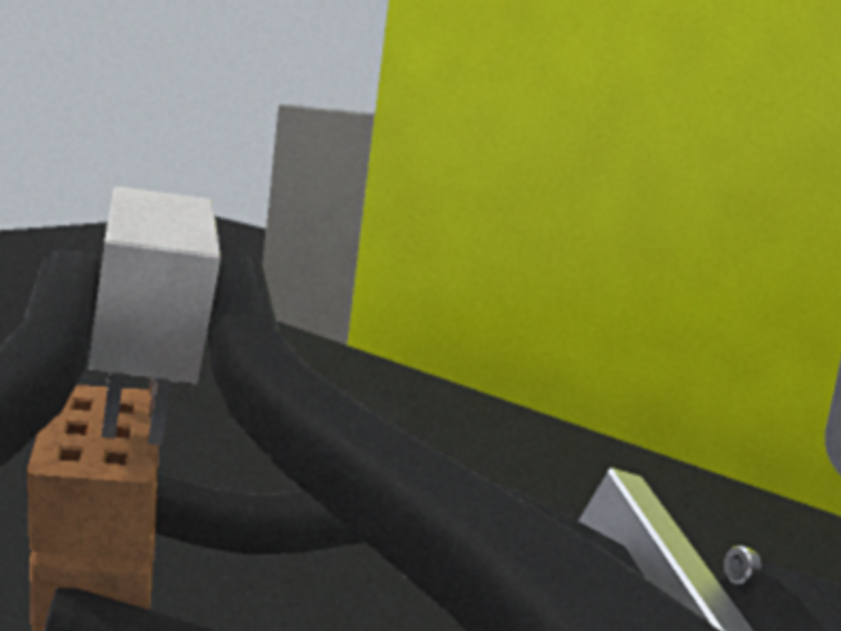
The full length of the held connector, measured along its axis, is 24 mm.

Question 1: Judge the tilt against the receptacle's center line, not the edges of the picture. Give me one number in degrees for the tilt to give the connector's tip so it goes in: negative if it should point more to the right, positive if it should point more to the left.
-6°

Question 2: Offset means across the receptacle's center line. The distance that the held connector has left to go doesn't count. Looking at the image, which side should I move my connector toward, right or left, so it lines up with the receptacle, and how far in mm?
Left, 4 mm

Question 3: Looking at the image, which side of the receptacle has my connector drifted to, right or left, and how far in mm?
Right, 4 mm
